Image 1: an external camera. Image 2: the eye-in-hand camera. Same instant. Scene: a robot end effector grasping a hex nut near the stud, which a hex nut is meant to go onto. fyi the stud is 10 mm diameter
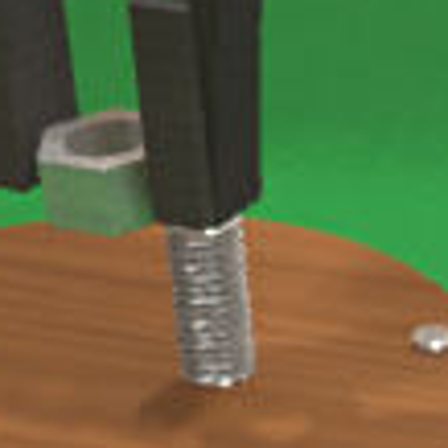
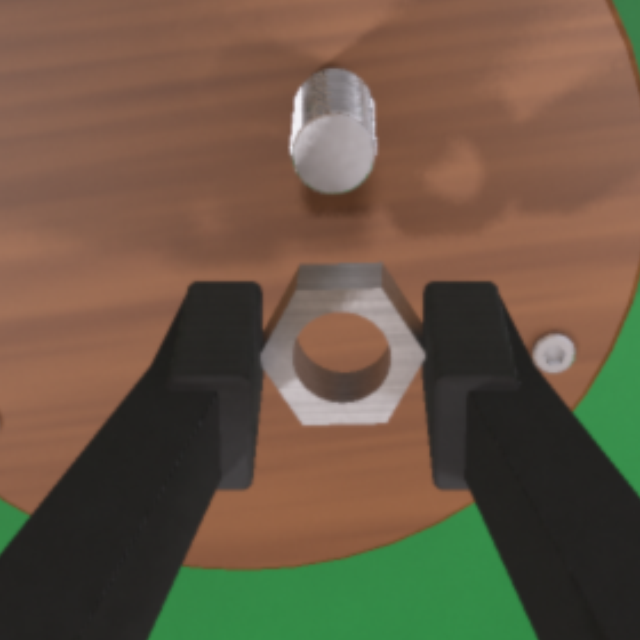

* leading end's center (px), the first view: (118, 205)
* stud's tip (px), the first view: (201, 216)
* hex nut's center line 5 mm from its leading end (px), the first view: (112, 166)
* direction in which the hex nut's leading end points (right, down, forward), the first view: [0.09, 0.81, 0.58]
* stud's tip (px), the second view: (333, 154)
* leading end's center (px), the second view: (344, 328)
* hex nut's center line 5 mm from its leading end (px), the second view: (342, 345)
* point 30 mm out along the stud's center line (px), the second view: (331, 242)
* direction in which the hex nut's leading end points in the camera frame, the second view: [0.03, -0.40, 0.92]
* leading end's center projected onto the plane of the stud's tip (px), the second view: (343, 298)
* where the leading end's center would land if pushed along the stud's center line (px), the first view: (127, 276)

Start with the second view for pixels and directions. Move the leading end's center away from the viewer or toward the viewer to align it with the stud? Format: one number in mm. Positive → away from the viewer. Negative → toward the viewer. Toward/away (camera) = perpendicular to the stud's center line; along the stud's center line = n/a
-17.7

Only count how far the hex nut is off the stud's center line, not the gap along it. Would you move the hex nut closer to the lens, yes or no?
Yes

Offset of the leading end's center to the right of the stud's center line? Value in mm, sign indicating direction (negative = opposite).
1.4

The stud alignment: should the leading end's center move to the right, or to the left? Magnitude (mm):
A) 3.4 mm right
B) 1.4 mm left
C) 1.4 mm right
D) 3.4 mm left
B
